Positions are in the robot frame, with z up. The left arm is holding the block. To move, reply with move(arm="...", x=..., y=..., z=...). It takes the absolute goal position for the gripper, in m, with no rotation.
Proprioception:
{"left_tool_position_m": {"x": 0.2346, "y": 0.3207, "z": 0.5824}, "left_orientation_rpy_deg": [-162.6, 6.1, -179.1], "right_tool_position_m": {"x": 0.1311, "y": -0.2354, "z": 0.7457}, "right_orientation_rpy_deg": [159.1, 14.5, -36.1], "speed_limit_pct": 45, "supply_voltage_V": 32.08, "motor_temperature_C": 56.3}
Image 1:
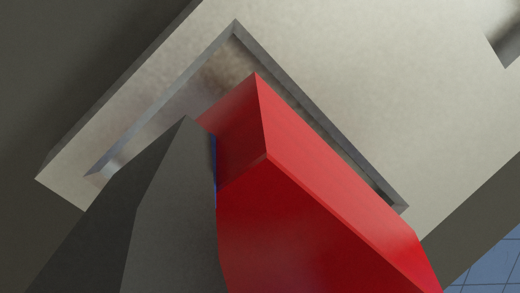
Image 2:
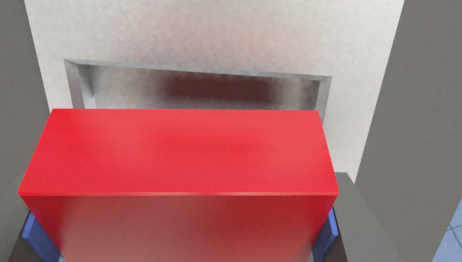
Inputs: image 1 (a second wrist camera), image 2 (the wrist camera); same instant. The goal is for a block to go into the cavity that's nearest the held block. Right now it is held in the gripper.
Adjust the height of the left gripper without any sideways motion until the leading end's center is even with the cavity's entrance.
move(arm="left", x=0.2346, y=0.3207, z=0.5747)
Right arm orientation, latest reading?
[159.1, 14.5, -36.1]
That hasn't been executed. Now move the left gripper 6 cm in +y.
move(arm="left", x=0.2346, y=0.3807, z=0.5824)
